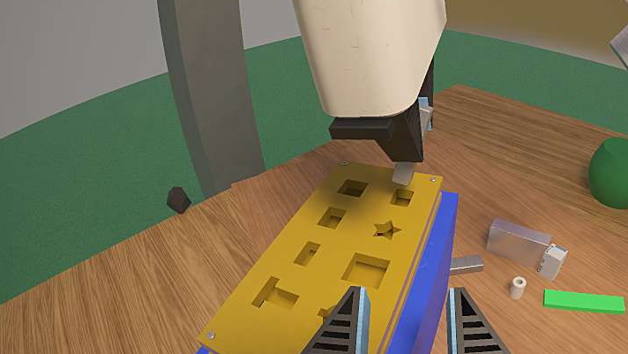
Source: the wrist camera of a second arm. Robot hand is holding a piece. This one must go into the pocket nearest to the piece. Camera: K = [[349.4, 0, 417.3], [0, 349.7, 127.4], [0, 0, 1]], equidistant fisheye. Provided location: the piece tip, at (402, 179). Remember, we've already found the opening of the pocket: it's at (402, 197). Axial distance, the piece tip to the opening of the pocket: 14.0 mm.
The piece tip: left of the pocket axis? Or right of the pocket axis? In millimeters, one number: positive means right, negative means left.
0
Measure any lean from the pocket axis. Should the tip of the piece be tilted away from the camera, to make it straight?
Yes
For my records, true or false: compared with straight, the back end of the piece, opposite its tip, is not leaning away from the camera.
False
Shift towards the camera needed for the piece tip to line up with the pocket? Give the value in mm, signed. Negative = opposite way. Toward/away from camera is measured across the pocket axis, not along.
-1
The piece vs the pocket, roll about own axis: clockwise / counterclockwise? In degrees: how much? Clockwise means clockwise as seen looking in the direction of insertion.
Counterclockwise, 3°
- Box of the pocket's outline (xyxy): [388, 188, 414, 207]
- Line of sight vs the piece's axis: 68°
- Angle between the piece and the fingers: 31°
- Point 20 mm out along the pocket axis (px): (401, 170)
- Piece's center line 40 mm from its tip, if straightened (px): (401, 119)
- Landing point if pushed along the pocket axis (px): (402, 198)
